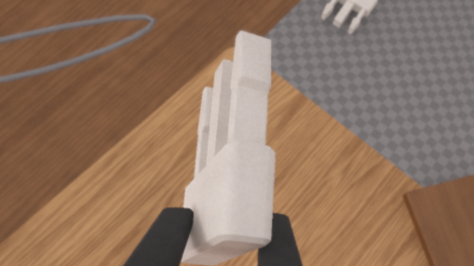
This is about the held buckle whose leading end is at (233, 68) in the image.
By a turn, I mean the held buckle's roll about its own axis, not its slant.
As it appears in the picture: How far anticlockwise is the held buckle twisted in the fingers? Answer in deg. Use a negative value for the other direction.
-20
